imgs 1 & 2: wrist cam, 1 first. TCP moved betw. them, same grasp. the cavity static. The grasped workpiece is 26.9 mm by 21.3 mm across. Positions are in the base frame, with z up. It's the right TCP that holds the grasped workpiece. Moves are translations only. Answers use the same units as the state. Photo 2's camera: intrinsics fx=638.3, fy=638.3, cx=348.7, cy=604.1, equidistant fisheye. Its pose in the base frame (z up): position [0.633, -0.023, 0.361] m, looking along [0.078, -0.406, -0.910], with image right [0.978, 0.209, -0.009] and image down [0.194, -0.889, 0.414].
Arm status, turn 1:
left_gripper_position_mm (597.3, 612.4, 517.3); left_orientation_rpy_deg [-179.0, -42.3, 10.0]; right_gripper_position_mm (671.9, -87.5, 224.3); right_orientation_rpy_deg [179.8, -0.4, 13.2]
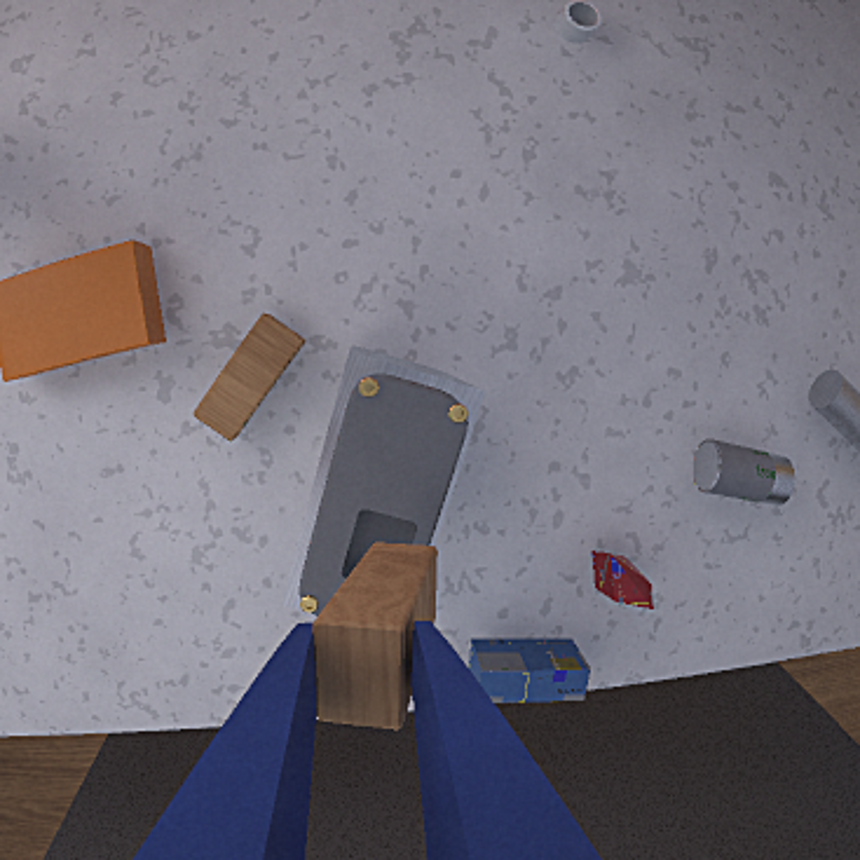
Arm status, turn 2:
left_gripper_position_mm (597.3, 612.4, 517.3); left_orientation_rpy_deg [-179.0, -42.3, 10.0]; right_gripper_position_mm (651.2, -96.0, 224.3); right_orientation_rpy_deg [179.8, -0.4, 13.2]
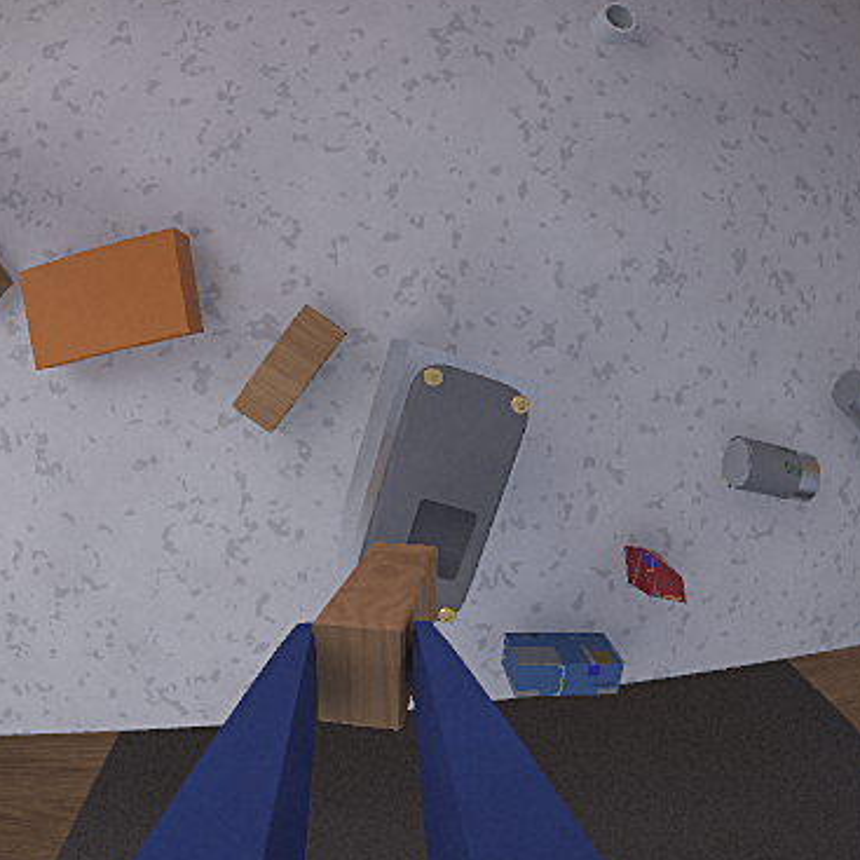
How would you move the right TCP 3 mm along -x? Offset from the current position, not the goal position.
(-3.0, 0.0, 0.0)
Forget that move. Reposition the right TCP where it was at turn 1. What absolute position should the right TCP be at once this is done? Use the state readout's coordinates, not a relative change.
(671.9, -87.5, 224.3)
